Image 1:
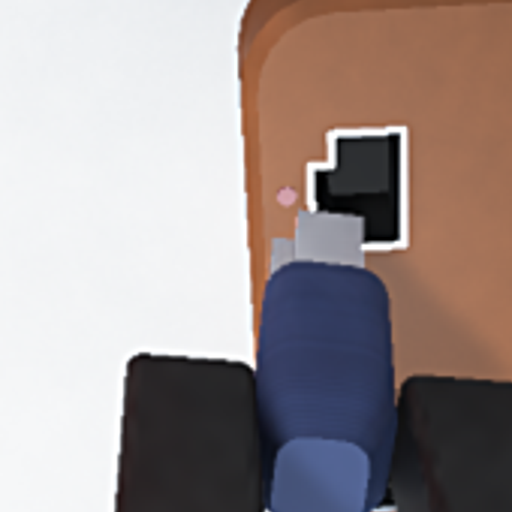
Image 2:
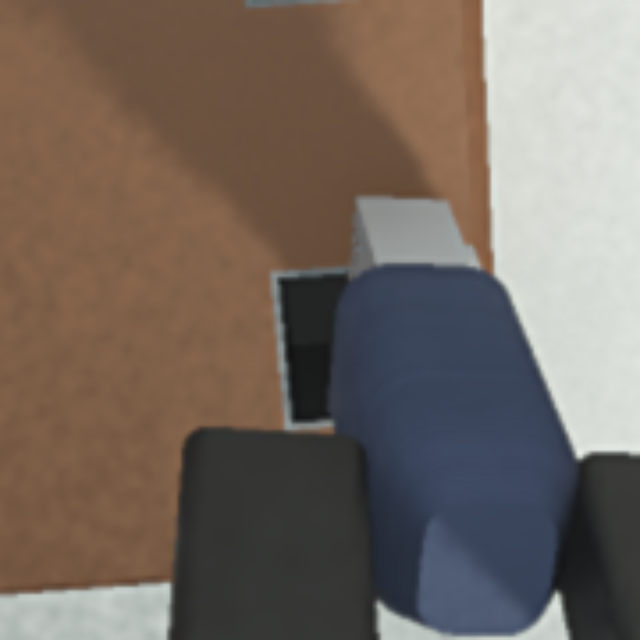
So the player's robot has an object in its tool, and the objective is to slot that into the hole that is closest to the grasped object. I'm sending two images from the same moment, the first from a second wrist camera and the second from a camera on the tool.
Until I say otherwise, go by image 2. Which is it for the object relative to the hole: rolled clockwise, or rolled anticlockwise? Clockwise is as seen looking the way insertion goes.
clockwise
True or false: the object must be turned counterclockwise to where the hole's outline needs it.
True
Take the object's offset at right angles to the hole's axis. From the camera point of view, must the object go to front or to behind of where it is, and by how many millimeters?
To behind, 6.8 mm
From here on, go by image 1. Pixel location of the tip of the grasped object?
(323, 264)
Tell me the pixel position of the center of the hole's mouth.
(368, 190)
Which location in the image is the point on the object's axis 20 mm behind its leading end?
(321, 349)
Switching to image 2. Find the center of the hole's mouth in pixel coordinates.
(330, 348)
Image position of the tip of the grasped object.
(393, 273)
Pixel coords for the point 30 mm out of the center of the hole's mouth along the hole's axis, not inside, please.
(339, 536)
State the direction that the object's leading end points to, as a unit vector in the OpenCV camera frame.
[-0.10, -0.50, 0.86]
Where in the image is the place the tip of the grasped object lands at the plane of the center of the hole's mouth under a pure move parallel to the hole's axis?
(392, 259)
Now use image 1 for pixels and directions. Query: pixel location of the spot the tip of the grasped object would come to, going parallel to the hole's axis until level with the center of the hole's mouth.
(321, 254)
